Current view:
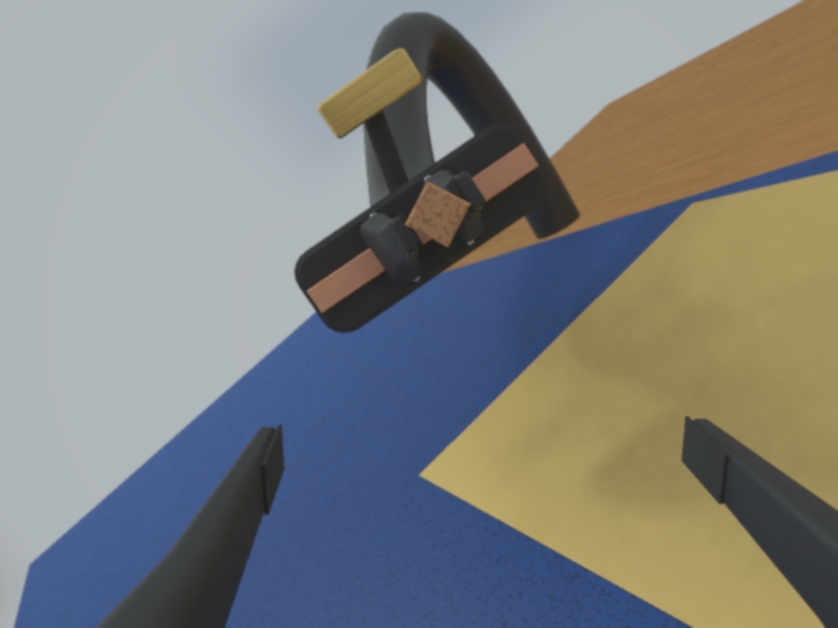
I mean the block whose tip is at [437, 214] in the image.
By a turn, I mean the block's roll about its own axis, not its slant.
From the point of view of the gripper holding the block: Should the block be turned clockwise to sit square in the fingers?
No

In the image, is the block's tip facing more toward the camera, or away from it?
Toward

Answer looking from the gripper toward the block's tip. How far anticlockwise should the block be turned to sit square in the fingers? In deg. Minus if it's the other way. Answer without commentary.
+29
